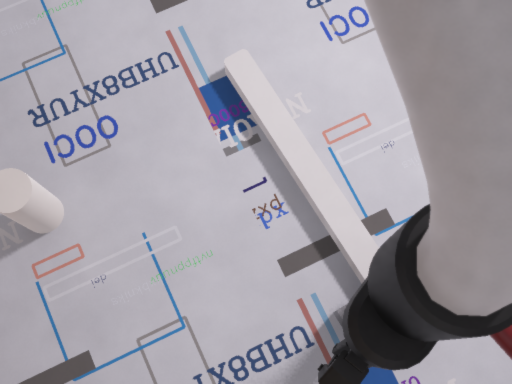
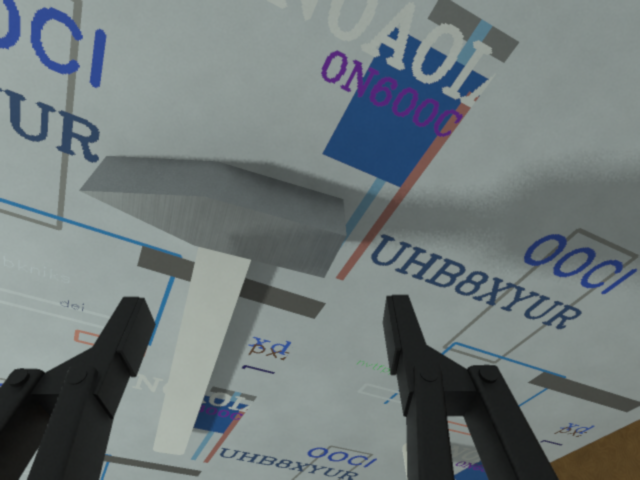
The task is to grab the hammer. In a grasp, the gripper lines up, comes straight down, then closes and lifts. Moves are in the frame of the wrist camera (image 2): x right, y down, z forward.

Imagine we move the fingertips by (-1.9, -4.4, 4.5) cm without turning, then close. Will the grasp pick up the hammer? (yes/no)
no

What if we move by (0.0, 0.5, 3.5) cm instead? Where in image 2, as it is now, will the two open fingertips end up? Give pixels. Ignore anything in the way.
(186, 307) and (370, 305)

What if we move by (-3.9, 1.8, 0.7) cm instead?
(45, 358) and (266, 356)

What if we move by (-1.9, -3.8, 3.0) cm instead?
(132, 202) and (322, 200)

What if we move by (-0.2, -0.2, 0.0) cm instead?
(144, 304) and (378, 302)

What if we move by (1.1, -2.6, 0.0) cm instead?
(186, 230) and (419, 228)

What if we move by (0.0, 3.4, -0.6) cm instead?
(142, 426) and (387, 424)

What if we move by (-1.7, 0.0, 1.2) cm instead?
(116, 304) and (331, 303)

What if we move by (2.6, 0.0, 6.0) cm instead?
(259, 288) and (420, 287)
